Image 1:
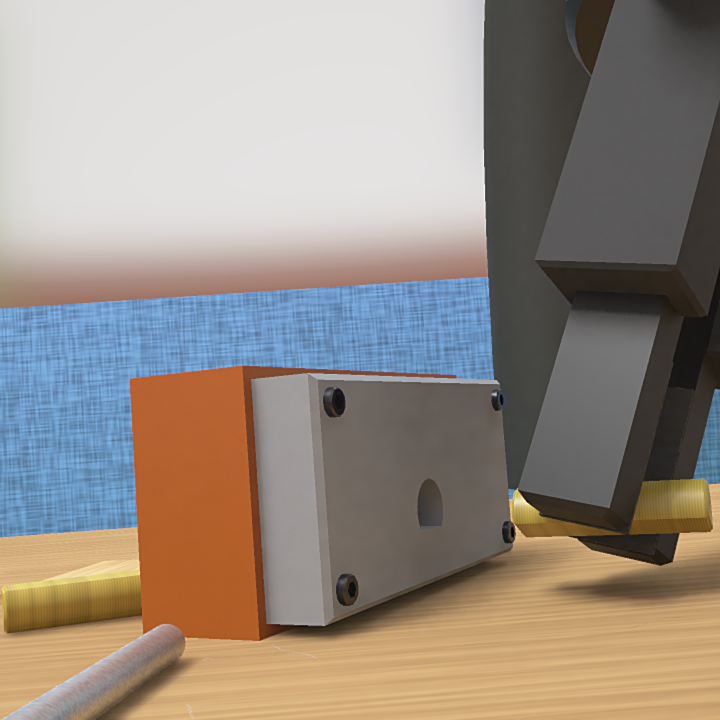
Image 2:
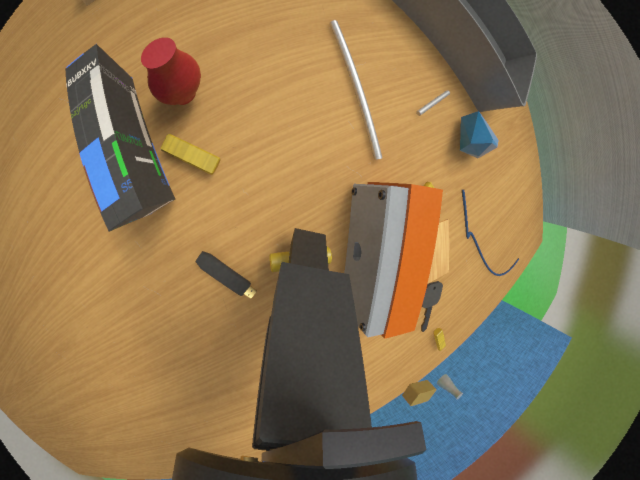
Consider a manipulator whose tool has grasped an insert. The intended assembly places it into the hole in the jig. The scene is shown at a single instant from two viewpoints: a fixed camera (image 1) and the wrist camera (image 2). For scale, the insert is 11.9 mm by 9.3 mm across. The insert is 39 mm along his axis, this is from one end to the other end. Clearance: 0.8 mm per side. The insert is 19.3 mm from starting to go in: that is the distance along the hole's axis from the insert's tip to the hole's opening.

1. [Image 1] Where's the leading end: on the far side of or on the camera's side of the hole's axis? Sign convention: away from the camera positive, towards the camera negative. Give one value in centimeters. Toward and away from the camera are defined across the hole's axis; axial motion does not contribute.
0.25

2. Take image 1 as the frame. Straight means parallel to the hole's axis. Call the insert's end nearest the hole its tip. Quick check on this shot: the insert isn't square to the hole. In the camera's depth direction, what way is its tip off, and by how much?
Toward the camera, 6.5°

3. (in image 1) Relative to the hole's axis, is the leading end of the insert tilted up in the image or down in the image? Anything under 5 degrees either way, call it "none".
none

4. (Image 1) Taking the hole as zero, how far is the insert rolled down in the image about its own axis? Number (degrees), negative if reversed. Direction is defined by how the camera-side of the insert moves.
-23.5

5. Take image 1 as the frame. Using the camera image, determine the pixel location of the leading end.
[518, 515]

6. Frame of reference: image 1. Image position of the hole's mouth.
[430, 509]

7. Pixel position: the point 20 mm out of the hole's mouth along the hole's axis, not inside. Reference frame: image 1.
[516, 506]

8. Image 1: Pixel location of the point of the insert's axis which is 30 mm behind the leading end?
[663, 510]

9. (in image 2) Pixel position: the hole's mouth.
[356, 251]

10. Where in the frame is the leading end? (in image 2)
[328, 255]

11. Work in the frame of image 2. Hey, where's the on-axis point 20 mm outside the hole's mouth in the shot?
[329, 252]

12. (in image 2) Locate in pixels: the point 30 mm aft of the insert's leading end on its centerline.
[284, 261]

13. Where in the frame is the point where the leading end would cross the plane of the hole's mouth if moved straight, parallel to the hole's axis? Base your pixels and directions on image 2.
[354, 254]

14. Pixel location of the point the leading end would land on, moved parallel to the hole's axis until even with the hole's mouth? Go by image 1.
[435, 517]

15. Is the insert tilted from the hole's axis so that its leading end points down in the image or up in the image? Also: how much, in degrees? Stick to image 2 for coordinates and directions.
Up, 6.2 degrees

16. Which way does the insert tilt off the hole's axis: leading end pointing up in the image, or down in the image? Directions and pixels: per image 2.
Up

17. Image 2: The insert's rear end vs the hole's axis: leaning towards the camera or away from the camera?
Away

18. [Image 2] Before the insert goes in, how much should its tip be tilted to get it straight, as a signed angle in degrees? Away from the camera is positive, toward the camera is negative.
+1.9°
